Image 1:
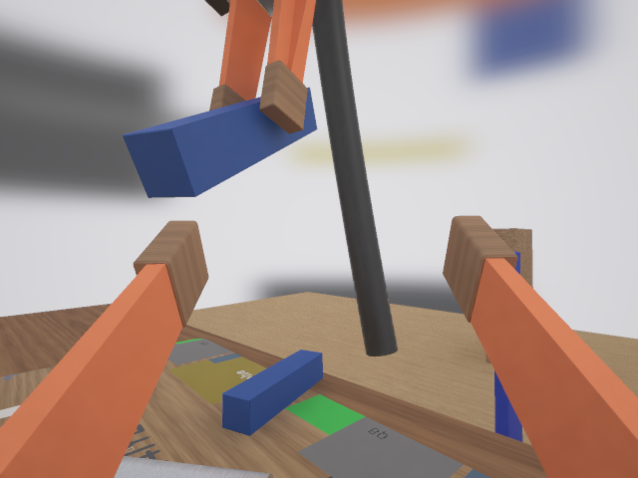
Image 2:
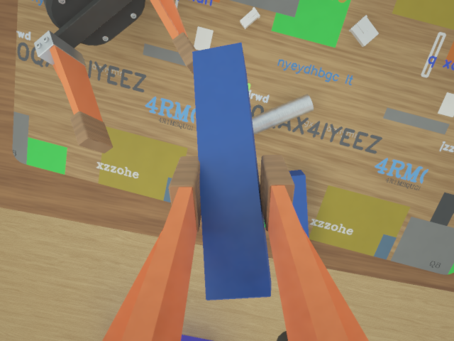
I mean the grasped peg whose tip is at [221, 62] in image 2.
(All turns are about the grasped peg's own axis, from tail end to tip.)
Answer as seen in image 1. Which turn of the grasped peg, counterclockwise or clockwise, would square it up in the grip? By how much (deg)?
9° counterclockwise

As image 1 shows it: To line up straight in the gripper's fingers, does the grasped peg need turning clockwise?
No

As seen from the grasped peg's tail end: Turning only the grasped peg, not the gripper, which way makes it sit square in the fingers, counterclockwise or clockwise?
Clockwise

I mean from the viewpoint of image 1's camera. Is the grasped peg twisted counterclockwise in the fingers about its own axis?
No
